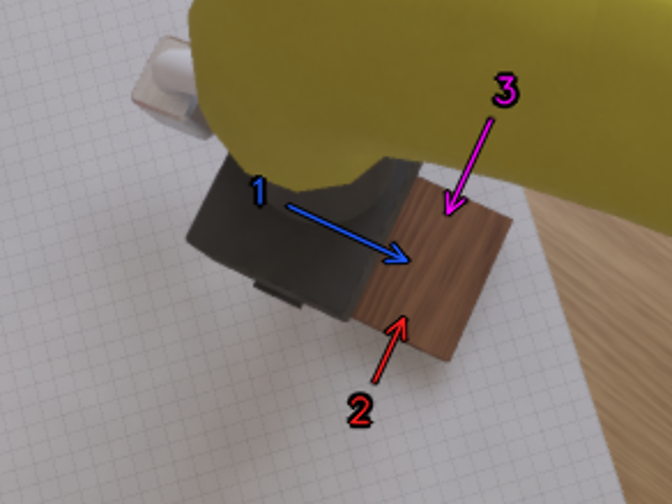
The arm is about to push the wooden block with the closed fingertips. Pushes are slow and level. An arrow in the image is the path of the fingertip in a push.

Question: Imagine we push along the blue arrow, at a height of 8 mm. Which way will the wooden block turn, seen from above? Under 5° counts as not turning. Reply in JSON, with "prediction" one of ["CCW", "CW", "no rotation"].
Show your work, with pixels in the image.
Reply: The push goes from (288, 205) to (406, 260).
In the image, it goes mostly right.
The center of mass is at (427, 268).
The push's line passes through the center of mass.
Pushing right, through the center of mass, slides it with almost no turn.
Answer: {"prediction": "no rotation"}
